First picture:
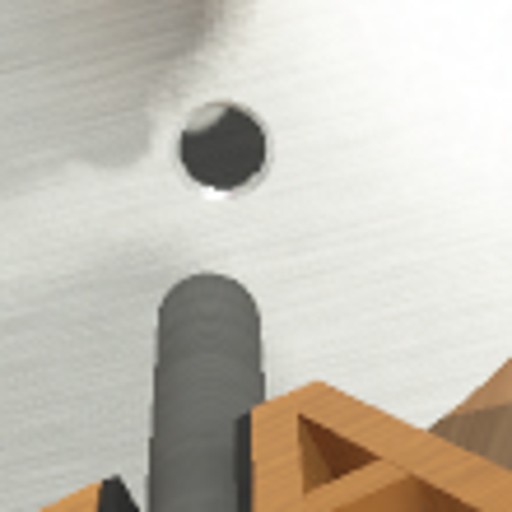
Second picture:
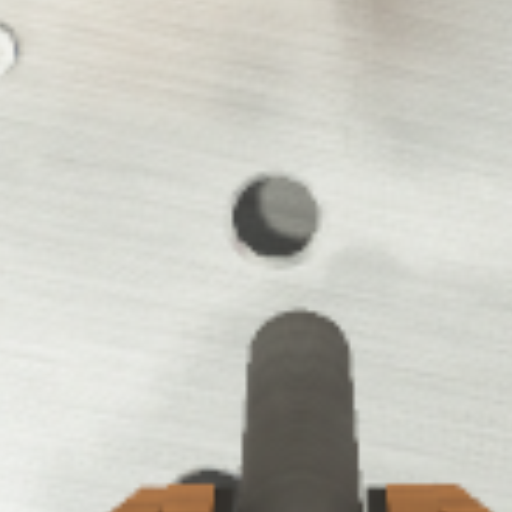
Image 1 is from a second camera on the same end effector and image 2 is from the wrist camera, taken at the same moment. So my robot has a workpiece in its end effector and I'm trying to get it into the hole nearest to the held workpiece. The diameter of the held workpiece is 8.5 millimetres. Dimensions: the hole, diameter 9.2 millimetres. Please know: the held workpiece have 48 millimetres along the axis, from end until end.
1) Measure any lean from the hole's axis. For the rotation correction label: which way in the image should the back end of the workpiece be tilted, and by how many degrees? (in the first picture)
Left, 2°
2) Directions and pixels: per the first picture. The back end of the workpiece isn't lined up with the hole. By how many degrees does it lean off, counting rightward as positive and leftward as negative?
+2°
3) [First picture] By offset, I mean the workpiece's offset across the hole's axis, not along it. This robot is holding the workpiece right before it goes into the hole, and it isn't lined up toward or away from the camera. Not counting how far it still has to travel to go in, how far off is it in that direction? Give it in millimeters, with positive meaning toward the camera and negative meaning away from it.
-2 mm
